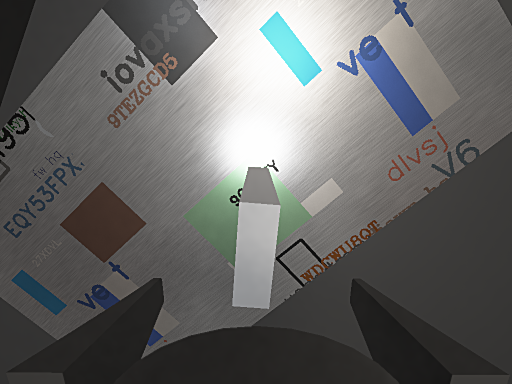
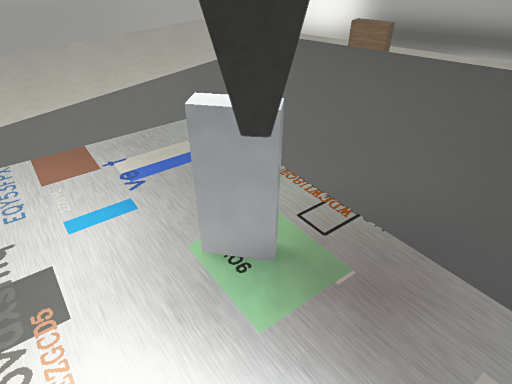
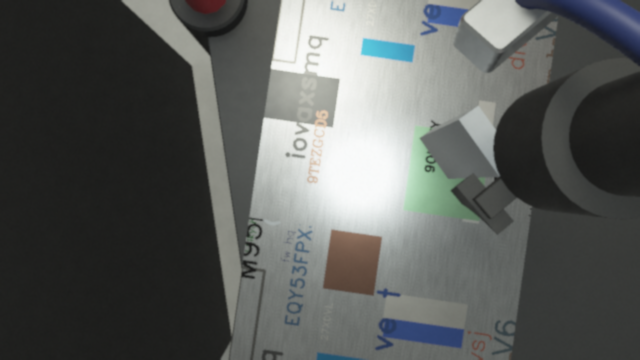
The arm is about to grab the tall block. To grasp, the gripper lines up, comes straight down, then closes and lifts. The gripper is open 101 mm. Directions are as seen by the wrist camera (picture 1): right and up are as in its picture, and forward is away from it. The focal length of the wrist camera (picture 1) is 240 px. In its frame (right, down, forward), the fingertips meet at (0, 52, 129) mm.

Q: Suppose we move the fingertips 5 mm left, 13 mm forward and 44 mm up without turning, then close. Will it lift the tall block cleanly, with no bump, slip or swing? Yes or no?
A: Yes

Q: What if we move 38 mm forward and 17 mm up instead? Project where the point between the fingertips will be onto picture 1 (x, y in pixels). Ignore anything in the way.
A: (256, 243)

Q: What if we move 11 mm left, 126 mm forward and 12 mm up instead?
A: (245, 230)

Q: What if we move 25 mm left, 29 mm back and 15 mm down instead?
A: (197, 352)

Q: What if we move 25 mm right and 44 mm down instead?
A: (302, 371)
